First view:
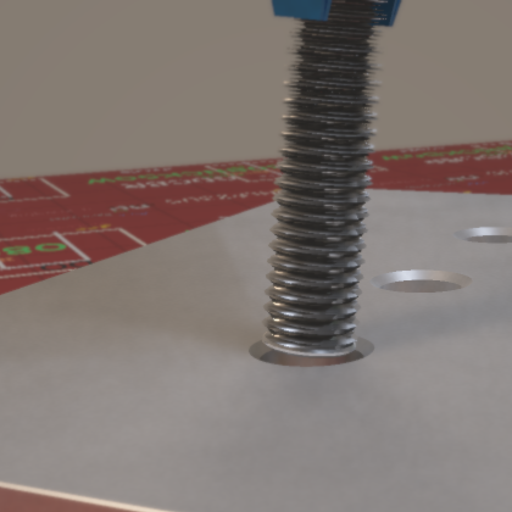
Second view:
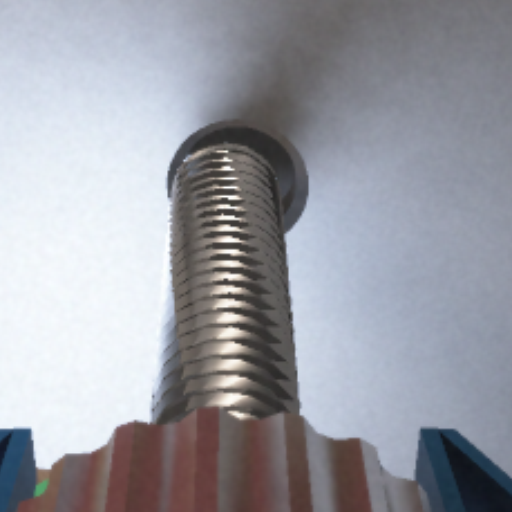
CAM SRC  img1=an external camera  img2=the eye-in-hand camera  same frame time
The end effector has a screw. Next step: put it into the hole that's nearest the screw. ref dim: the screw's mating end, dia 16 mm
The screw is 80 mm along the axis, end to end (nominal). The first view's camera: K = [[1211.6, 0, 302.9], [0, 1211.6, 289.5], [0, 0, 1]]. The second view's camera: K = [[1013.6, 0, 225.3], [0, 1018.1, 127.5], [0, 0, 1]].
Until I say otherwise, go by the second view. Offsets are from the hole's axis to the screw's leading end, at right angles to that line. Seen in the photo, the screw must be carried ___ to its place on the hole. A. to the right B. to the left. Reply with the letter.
A
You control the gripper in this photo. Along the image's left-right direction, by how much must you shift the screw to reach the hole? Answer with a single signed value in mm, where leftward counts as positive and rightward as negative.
-1.7 mm
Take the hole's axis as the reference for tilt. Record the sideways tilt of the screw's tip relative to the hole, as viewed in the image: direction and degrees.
Left, 3°
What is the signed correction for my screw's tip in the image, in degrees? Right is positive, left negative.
3°
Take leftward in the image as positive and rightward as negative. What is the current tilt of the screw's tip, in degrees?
3°
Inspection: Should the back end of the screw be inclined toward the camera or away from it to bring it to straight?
The back end should be inclined 6° toward the camera.
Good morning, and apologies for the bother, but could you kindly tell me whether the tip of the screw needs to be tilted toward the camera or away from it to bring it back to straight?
Away
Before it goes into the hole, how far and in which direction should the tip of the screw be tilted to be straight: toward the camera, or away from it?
6° away from the camera
